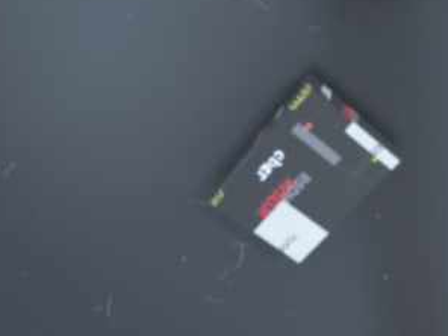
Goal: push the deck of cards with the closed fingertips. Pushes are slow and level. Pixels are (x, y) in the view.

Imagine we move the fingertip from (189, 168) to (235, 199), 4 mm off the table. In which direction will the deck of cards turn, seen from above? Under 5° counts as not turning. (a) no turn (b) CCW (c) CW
b

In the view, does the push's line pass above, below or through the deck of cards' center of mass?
Below it

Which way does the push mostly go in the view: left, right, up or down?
right
